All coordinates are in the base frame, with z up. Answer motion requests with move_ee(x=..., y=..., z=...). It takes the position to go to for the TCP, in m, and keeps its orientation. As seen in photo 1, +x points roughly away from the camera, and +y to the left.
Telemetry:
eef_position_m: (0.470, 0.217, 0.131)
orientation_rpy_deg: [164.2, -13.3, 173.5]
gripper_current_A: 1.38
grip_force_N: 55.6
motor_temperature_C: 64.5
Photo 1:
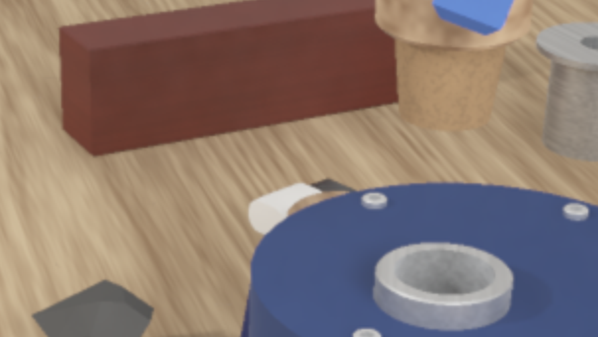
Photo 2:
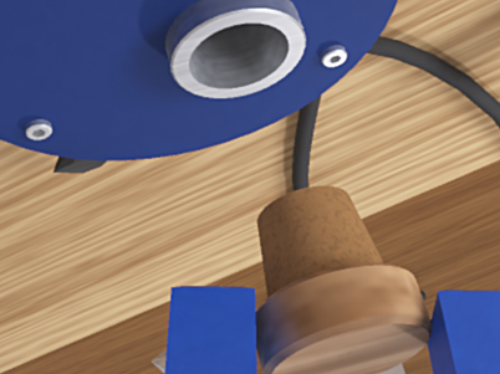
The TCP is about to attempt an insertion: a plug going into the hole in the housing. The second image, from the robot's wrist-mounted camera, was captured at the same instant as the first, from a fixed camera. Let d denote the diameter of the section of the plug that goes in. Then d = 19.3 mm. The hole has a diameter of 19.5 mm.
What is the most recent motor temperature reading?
64.5 C
